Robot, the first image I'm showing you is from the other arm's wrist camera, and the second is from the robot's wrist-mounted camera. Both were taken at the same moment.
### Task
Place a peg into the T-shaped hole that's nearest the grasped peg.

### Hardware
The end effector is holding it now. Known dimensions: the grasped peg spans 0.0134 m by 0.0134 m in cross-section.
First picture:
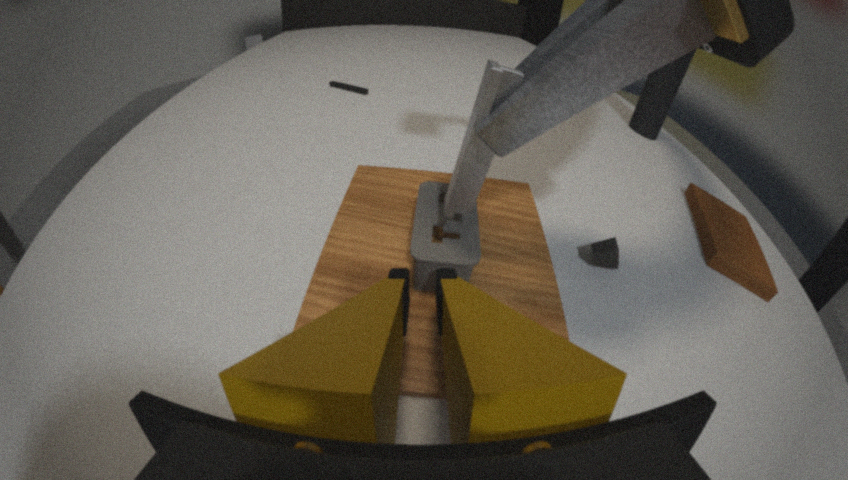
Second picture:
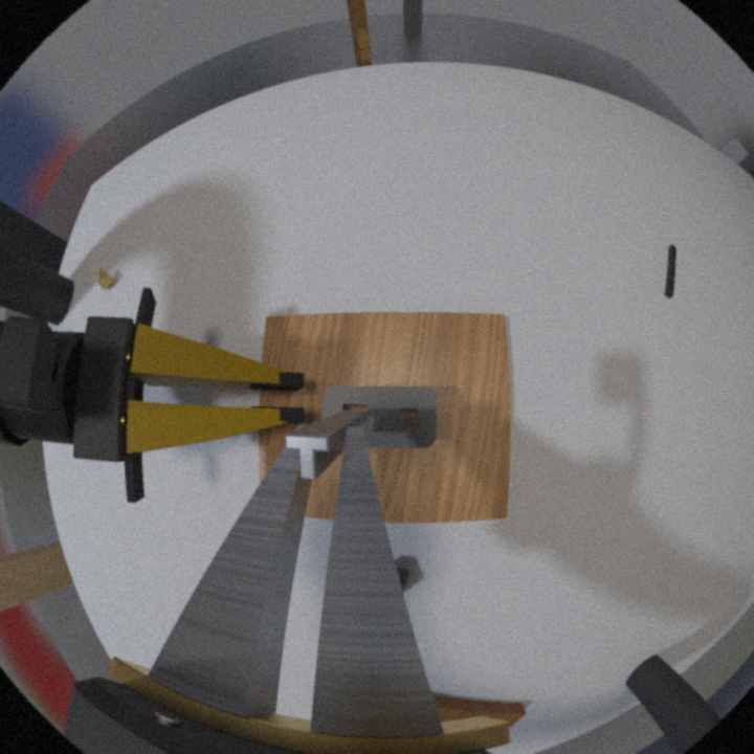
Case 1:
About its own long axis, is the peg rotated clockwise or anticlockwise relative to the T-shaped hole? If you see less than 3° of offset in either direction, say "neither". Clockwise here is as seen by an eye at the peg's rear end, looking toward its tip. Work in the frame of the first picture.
neither
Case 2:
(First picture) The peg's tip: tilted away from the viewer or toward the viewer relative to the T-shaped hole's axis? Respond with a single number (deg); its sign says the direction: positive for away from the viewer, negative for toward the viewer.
1
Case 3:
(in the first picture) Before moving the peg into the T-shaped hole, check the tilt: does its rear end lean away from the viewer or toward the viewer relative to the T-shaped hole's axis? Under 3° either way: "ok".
ok
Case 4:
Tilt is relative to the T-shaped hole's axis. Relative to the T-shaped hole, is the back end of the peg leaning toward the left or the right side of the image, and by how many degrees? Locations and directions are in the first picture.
Toward the right side, 7 degrees
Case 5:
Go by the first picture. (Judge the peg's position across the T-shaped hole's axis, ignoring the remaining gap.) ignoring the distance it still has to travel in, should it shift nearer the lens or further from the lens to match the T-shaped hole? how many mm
nearer the lens, 2.7 mm
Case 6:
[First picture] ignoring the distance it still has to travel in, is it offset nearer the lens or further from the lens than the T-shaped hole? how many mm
further from the lens, 2.7 mm
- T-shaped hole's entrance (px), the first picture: (446, 234)
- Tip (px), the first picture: (457, 210)
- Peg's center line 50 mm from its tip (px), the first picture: (487, 123)
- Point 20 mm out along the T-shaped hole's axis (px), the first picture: (450, 204)
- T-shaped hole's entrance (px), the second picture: (354, 416)
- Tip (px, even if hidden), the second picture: (354, 423)
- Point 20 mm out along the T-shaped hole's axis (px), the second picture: (348, 416)
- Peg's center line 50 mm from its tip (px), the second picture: (329, 441)
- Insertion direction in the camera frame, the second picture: [0.06, 0.13, 0.99]
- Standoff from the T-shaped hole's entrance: 14.9 mm
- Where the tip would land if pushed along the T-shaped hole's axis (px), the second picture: (358, 422)
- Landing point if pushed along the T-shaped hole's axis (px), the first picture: (453, 231)
